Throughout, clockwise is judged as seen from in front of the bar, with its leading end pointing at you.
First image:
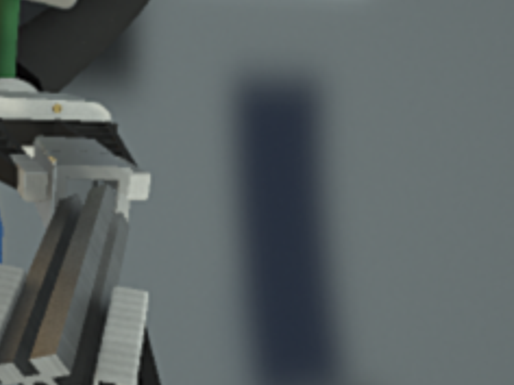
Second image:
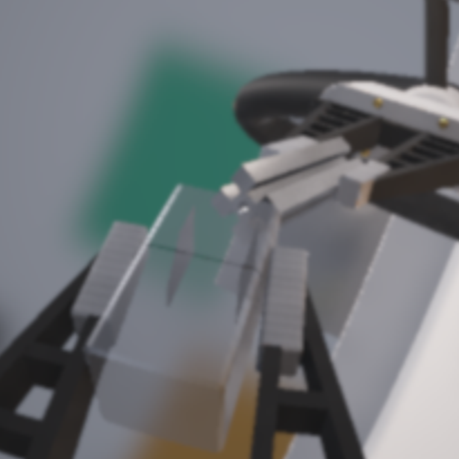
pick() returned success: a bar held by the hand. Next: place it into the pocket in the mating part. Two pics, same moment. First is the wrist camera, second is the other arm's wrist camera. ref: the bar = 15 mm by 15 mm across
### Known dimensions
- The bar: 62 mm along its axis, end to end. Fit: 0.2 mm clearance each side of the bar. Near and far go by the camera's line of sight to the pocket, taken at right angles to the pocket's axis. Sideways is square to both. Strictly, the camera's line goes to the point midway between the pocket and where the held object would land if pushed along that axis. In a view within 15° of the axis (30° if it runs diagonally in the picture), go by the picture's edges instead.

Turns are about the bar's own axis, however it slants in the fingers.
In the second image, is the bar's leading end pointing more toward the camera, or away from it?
Toward
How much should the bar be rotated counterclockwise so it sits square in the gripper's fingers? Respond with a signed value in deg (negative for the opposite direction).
+31
